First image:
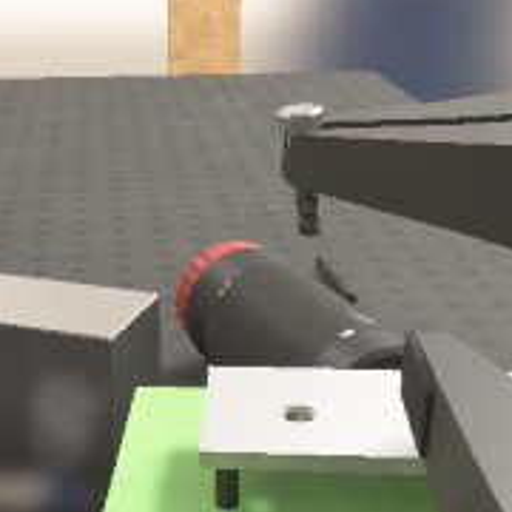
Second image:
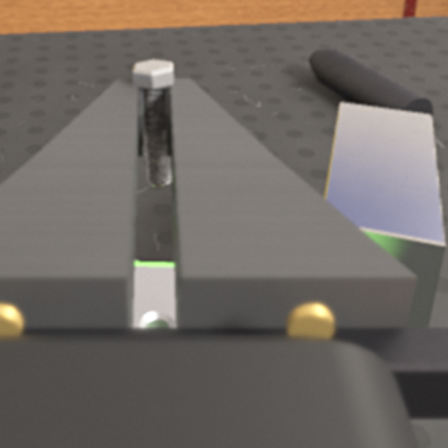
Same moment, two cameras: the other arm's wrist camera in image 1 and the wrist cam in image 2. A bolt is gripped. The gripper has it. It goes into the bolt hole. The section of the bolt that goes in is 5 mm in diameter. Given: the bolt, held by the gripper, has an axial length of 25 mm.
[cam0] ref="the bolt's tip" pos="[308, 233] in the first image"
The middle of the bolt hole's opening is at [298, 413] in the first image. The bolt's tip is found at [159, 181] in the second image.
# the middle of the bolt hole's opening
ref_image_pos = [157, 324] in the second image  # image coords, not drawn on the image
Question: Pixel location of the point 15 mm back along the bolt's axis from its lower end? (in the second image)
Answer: [155, 113]
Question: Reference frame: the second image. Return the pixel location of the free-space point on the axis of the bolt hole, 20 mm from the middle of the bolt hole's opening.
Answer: [157, 255]
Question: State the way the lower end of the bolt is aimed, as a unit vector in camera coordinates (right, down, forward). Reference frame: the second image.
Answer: [0.05, 0.95, 0.30]
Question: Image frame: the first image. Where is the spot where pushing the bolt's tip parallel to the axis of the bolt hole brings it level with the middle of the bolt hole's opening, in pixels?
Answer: [302, 412]
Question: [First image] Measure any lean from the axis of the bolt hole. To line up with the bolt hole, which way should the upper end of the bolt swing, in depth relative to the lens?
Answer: Away from the lens
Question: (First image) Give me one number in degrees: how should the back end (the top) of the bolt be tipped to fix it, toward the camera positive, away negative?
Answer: -3°
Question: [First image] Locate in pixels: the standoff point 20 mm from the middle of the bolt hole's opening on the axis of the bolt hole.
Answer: [301, 326]
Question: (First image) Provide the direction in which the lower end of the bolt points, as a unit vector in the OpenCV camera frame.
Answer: [0.11, 0.90, 0.41]
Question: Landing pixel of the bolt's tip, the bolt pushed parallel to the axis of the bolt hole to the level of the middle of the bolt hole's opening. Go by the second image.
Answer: [158, 327]
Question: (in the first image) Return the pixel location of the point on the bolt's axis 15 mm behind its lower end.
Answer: [303, 160]
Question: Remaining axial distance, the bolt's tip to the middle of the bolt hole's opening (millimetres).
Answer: 40.0 mm
